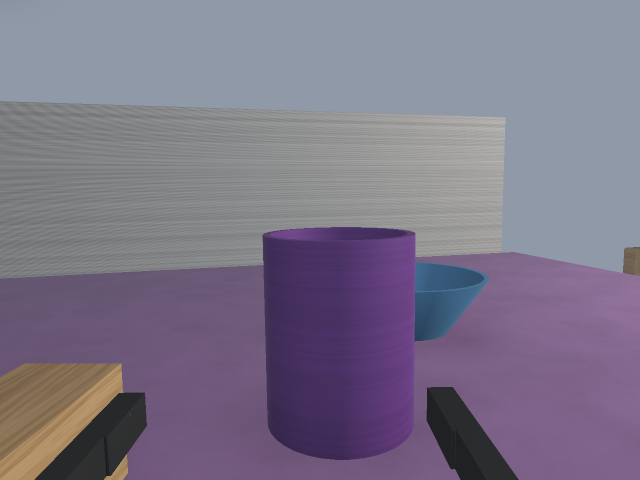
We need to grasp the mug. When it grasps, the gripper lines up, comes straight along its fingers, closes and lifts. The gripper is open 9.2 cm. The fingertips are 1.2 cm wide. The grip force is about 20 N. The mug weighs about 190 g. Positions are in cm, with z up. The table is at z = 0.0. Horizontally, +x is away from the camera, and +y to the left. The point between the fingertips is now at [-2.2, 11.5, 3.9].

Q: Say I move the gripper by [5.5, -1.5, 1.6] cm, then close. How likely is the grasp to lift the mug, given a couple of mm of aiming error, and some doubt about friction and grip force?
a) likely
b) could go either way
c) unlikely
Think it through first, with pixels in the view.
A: Open fingertips: [224, 314] and [430, 311]
Their height above the table: 5.6 cm
Way in: clear.
The fingers overlap it by 2.3 cm from their tips.
Width at the pads: 6.3 cm
Once gripped, the pads press on it about 20° from head-on.
Weight: about 190 g
Center of mass: [337, 334]
The pads can hold that.
Answer: a
